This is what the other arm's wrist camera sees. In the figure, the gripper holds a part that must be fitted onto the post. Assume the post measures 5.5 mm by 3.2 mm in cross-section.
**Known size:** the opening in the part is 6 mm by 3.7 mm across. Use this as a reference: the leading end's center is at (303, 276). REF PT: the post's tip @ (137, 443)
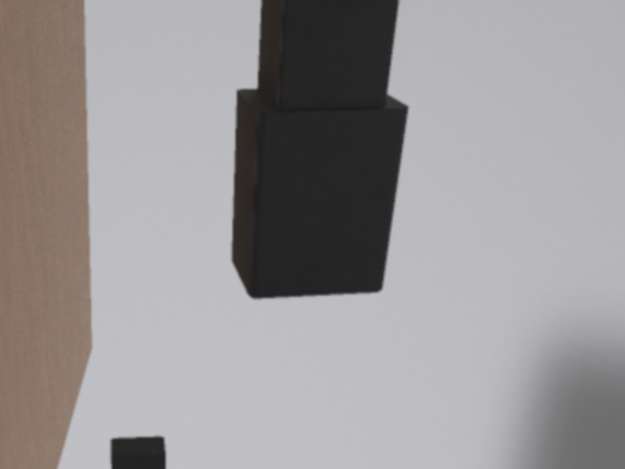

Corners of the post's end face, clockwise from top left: (114, 437), (160, 436), (161, 448), (114, 450)
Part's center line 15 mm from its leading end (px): (316, 120)
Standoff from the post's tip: 12.6 mm
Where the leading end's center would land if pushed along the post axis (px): (294, 385)
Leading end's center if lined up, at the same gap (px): (132, 325)
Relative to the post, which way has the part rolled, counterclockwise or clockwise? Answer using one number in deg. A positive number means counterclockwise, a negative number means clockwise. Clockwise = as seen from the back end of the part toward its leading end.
3
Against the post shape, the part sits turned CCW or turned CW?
CCW
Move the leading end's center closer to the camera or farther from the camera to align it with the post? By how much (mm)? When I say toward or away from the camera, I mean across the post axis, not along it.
13.0 mm closer
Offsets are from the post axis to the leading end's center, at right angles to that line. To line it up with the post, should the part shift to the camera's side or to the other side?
the camera's side
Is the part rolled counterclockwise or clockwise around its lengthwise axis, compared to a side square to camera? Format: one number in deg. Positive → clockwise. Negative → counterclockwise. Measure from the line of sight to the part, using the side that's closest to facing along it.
-15
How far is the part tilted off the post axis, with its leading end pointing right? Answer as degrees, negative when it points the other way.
0
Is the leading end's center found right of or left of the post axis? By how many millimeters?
16.5 mm right
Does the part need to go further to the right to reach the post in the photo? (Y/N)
N
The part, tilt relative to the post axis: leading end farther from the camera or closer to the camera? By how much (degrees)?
0°
